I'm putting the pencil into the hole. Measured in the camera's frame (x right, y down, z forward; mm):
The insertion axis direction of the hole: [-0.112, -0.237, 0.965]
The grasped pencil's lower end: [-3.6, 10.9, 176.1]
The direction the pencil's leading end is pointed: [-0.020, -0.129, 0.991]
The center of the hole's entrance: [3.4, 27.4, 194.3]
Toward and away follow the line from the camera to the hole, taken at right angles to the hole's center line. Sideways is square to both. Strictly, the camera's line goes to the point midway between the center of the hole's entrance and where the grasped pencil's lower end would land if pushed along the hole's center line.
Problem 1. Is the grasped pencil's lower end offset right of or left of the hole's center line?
left

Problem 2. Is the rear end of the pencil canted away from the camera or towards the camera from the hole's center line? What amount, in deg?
8° towards

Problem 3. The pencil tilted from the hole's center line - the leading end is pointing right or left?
right

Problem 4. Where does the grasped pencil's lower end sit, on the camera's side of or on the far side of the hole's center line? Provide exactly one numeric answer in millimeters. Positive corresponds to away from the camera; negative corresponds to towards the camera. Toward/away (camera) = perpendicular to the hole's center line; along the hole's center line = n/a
-22.0
